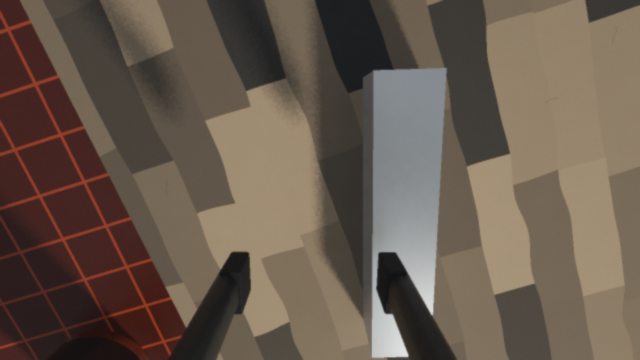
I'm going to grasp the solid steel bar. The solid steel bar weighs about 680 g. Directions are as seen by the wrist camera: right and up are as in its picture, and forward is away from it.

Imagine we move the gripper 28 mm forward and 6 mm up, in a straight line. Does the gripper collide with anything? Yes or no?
Yes

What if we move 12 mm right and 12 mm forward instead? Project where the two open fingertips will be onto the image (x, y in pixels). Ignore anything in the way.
[286, 262] and [400, 262]

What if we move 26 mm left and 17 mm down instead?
[181, 316] and [307, 316]

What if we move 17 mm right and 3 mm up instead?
[296, 264] and [422, 264]
